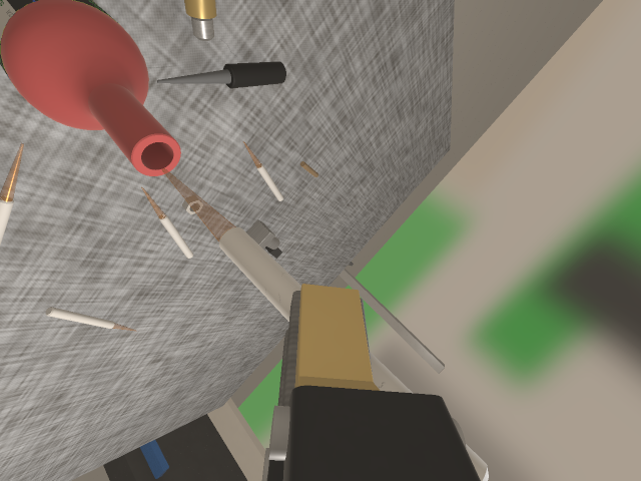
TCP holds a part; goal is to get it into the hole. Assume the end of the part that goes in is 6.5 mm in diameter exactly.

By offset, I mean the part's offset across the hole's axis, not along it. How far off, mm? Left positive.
1.5 mm
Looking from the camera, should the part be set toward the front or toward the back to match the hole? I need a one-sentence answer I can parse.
It should be set toward the back.
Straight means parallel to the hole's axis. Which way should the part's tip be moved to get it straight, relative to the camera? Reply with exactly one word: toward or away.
toward
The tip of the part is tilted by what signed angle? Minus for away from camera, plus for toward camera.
-5°
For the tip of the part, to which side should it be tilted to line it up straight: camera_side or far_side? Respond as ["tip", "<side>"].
["tip", "camera_side"]
